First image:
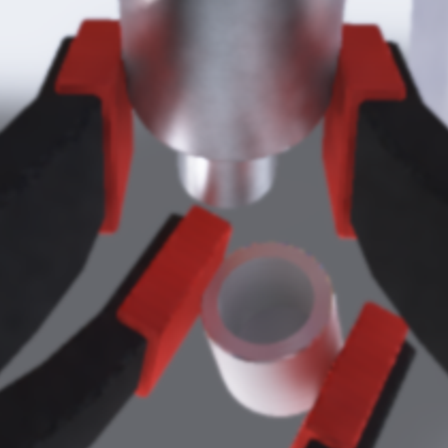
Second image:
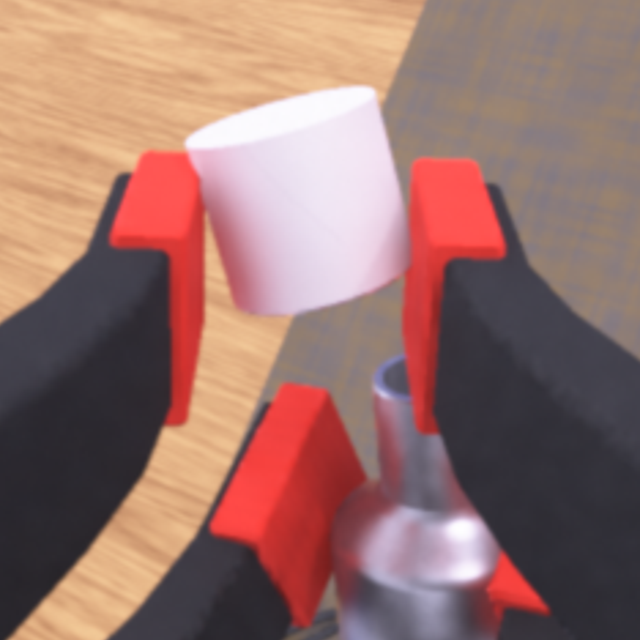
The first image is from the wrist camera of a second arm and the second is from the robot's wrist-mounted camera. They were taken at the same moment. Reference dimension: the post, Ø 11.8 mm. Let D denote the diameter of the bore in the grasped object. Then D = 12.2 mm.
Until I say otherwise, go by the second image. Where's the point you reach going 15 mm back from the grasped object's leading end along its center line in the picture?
(280, 119)
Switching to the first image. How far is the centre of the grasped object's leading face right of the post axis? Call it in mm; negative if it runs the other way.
5.7
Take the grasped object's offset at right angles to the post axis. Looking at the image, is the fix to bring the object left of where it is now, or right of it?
The fix is to bring it left.
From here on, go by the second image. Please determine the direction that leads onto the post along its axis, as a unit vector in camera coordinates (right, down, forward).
[0.10, 0.94, 0.32]
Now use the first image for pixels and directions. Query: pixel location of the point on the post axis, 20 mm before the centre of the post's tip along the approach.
(224, 255)
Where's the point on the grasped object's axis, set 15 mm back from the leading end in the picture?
(281, 354)
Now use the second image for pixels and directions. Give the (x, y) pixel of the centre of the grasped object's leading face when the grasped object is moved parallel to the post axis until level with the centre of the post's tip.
(337, 414)
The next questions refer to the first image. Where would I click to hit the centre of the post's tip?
(226, 168)
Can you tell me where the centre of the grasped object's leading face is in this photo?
(265, 299)
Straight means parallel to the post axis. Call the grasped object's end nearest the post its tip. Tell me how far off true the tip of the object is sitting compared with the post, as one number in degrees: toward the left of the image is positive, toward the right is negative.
11°
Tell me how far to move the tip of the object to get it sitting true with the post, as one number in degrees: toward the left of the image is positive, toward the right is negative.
-11°
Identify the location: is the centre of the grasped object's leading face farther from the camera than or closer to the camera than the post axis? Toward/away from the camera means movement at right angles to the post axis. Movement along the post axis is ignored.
Closer
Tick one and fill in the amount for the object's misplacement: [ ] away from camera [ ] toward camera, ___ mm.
Toward camera, 9.8 mm
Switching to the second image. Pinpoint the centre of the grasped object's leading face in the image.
(324, 279)
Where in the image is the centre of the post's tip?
(431, 374)
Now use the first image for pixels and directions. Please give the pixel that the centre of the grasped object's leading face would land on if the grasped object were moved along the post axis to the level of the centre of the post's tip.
(270, 241)
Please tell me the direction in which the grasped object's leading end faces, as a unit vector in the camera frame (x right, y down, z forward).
[-0.18, -0.68, -0.71]
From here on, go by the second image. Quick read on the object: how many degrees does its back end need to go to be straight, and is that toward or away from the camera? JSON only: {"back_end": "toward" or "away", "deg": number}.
{"back_end": "toward", "deg": 5}
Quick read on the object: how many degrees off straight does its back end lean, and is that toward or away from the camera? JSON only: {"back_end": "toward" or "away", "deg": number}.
{"back_end": "away", "deg": 5}
